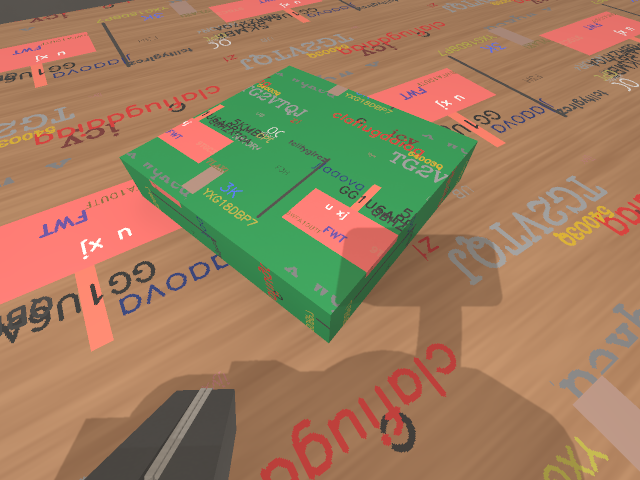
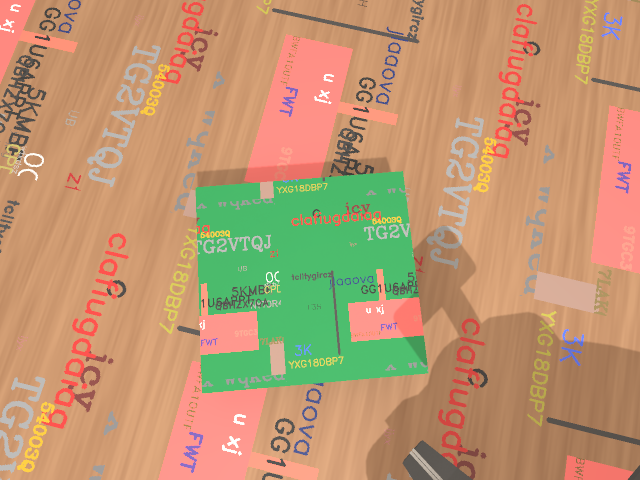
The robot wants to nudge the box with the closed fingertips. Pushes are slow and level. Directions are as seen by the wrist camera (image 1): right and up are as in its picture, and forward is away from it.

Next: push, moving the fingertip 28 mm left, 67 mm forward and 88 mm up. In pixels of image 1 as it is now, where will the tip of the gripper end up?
[198, 145]

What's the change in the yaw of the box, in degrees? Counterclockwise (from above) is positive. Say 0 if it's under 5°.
-26

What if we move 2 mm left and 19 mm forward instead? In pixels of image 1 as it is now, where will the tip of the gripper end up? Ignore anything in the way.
[222, 376]
